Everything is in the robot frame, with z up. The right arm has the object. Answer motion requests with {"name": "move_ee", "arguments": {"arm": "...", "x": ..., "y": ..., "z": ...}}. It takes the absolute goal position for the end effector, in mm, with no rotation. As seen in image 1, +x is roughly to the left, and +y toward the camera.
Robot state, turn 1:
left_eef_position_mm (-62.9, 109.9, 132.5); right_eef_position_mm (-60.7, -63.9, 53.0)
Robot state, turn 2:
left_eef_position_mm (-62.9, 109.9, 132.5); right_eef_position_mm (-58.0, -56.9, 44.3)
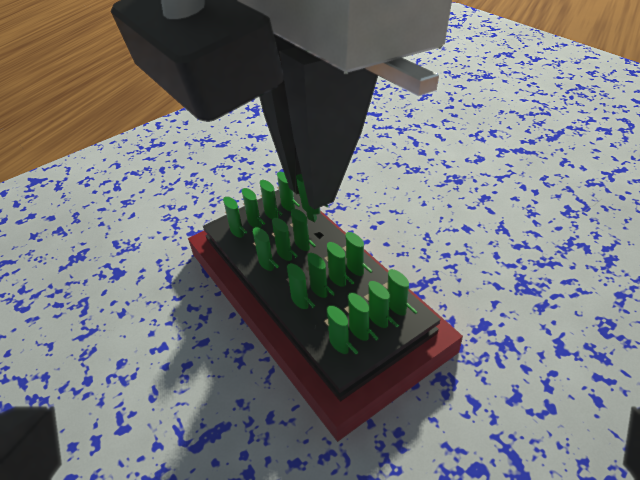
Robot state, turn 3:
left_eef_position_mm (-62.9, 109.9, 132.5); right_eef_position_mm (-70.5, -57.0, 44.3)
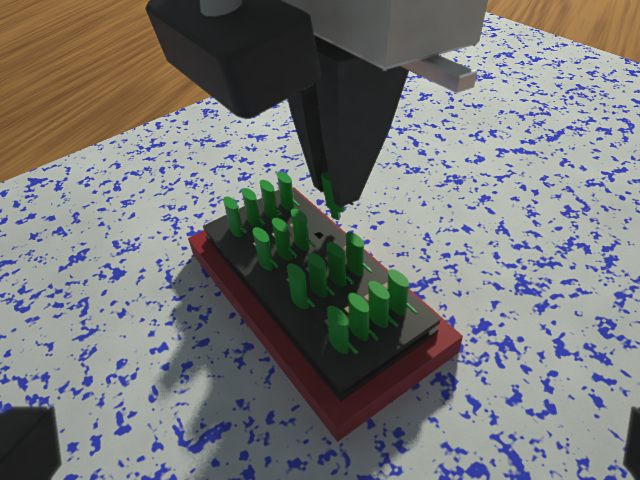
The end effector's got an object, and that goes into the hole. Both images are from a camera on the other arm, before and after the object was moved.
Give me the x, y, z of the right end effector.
(-70.5, -57.0, 44.3)
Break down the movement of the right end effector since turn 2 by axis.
(-12.5, -0.1, 0.0)
